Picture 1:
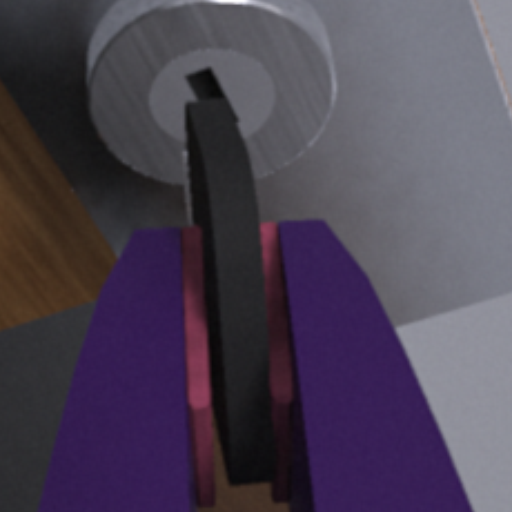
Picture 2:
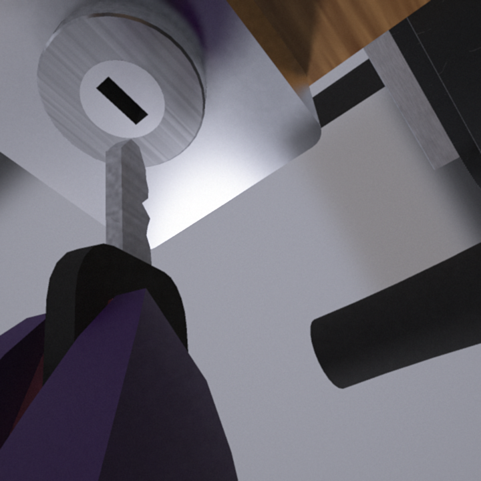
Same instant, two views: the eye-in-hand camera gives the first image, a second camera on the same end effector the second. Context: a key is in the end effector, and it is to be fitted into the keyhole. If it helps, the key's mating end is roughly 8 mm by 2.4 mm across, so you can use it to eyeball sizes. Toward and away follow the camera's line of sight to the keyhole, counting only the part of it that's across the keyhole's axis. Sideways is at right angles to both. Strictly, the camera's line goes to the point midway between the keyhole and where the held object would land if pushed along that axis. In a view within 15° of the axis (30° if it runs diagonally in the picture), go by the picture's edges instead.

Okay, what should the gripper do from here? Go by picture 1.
Tilt the key's rear end 4 degrees left and 25 degrees away from the camera, pivoting on its tip. Turn it 20 degrees counterclockwise, as seen from its rear end. Move the key 2.5 mm right and 1.3 mm away from the camera. Then guide it straight in.
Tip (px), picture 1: [194, 170]
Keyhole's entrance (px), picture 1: [212, 98]
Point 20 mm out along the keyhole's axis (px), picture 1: [223, 226]
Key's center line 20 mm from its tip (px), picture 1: [212, 235]
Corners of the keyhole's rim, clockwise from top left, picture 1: [183, 75], [210, 66], [239, 121], [213, 130]
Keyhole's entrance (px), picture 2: [122, 101]
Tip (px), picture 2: [128, 145]
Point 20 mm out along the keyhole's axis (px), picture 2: [98, 172]
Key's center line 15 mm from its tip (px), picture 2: [129, 239]
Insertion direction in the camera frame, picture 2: [-0.02, -0.71, 0.70]
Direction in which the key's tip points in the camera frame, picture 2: [-0.10, -0.94, 0.33]
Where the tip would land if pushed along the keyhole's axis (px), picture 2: [139, 103]
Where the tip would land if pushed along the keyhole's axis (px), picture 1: [189, 91]
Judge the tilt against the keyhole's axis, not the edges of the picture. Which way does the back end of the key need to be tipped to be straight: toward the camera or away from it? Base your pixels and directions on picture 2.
The back end needs to be tipped toward the camera.
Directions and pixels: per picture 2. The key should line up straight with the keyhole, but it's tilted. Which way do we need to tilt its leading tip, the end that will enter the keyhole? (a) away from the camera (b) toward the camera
a
